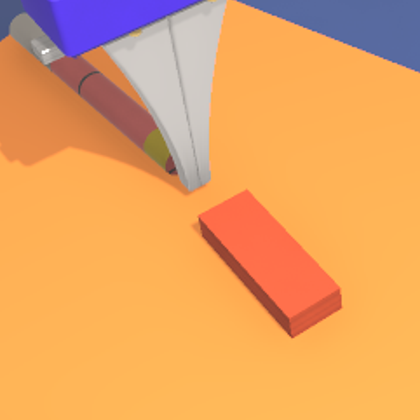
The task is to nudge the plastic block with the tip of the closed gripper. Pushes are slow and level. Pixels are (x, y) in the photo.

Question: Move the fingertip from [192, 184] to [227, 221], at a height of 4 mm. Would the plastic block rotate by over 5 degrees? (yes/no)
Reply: no
